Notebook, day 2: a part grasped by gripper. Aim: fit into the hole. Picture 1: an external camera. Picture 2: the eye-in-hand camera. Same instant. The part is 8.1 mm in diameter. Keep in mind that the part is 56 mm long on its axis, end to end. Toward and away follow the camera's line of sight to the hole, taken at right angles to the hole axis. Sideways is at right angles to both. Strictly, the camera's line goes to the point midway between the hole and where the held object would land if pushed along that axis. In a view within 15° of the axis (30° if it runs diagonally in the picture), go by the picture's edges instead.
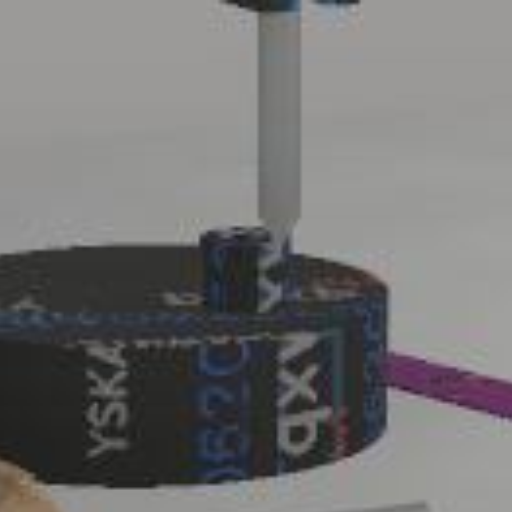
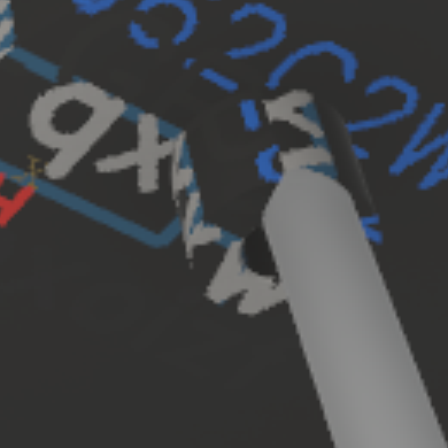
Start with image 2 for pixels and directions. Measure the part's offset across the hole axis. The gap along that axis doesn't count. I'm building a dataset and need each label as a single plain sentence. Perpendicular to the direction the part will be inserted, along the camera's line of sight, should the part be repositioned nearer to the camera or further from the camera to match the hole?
It should be repositioned further from the camera.
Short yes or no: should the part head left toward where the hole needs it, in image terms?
Yes
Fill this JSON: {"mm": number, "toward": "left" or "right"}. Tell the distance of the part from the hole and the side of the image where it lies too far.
{"mm": 2.7, "toward": "right"}
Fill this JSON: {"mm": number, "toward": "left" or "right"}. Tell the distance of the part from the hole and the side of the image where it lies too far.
{"mm": 2.7, "toward": "right"}
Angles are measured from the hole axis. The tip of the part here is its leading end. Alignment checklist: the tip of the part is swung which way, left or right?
left
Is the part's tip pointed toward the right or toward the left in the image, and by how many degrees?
Toward the left, 1.7°
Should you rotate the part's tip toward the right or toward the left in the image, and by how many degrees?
Toward the right, 1.7°
